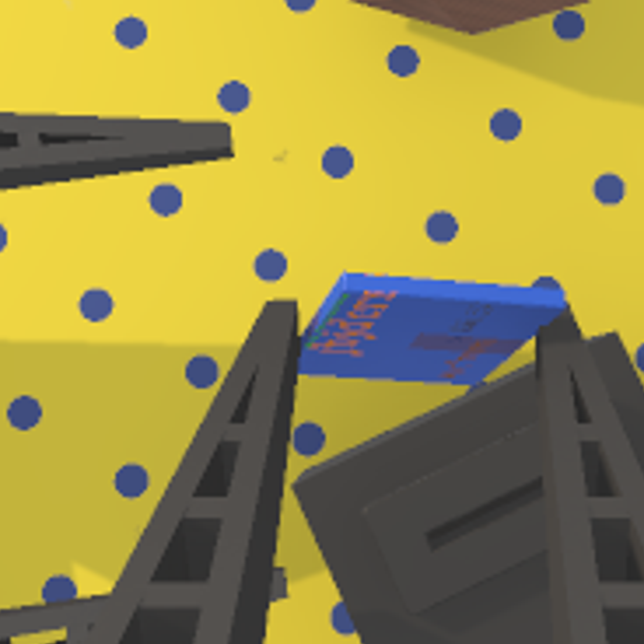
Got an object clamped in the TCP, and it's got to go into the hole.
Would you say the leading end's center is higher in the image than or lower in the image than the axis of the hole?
Higher

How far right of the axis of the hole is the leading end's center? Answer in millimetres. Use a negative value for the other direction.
-18

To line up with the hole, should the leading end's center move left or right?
Right

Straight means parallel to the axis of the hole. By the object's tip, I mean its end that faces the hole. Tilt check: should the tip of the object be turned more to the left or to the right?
right

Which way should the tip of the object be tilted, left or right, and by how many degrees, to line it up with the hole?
Right, 13 degrees

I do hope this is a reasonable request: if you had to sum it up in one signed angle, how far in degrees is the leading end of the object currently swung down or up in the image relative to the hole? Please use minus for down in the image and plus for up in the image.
-15°

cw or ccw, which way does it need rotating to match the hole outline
ccw

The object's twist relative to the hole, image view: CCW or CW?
CW

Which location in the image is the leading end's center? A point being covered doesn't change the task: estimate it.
[382, 372]

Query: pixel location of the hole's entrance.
[509, 503]

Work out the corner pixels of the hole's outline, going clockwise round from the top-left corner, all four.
[426, 534], [584, 457], [592, 473], [433, 550]

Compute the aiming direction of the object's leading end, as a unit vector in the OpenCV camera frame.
[-0.28, 0.37, 0.88]

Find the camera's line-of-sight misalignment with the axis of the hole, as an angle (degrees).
7

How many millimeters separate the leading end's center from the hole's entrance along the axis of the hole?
Can't tell exactly when looking along the axis: roughly 22 to 44 mm. A look from the side would settle it.

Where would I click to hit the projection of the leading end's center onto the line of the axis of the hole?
[528, 519]

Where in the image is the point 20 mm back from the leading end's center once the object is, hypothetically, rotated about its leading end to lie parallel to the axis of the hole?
[384, 369]

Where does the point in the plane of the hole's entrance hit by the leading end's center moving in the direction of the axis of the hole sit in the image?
[381, 374]
